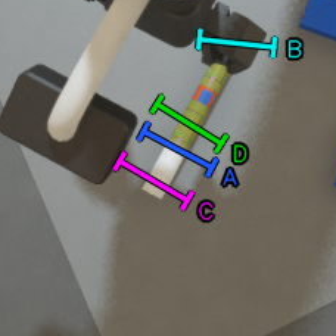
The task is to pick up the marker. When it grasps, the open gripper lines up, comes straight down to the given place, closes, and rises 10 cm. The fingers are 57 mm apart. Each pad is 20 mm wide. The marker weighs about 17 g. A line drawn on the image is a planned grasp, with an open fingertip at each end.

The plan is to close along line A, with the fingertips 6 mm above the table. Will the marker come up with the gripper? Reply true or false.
true
